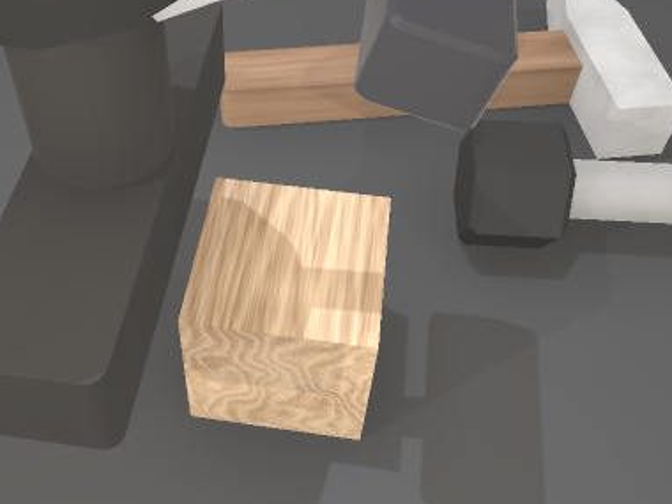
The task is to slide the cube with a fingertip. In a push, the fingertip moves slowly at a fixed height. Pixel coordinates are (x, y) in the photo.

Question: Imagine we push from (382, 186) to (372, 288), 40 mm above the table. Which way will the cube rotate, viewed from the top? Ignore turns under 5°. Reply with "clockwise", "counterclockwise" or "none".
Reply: clockwise
